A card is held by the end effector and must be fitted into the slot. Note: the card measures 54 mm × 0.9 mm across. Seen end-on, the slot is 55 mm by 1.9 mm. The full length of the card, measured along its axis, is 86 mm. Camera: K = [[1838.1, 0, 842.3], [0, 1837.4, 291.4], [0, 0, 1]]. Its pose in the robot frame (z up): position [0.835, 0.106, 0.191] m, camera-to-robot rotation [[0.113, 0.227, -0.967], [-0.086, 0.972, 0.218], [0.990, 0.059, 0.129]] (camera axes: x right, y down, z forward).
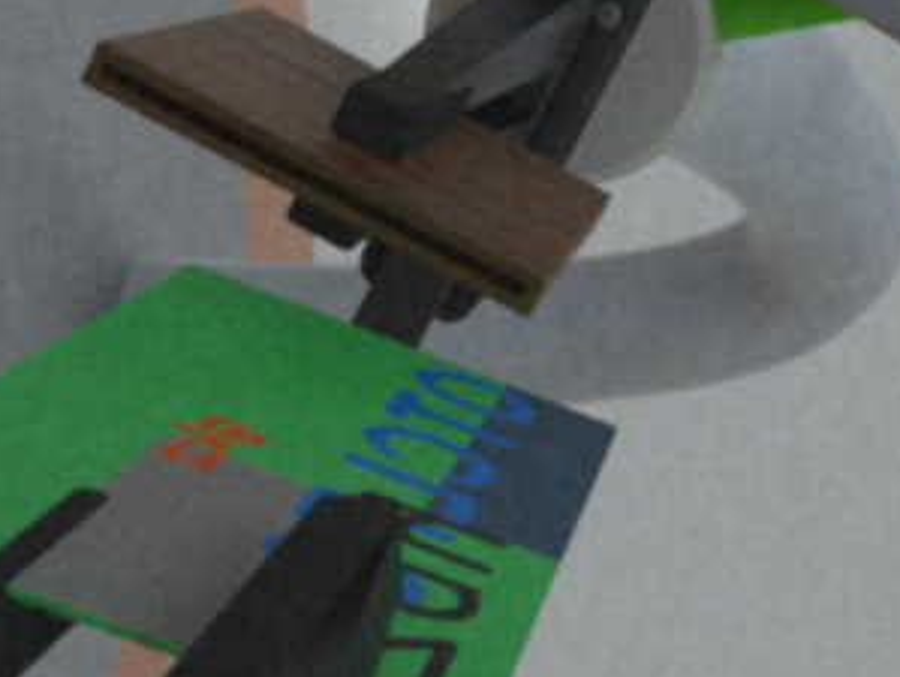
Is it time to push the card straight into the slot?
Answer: No. Twist the card 7.0 deg clockwise, as seen from its rear end. Move the card 10 mm left and 20 mm toward the top of the picture. Then slide it straight in.
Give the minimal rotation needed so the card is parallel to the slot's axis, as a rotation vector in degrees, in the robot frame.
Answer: [0, 0, 0]
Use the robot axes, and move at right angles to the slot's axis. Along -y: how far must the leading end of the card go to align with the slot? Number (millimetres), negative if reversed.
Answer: 19
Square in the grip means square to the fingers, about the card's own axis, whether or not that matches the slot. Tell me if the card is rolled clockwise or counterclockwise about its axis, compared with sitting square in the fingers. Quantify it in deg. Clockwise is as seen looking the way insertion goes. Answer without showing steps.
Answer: Clockwise, 20.5 deg
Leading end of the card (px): (406, 348)
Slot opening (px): (316, 181)
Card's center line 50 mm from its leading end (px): (279, 482)
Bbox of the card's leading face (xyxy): [201, 266, 608, 429]
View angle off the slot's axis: 18.6 deg
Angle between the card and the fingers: 0.0 deg
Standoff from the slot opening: 1 mm
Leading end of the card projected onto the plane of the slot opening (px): (408, 346)
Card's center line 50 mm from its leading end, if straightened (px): (279, 482)
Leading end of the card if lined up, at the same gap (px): (313, 183)
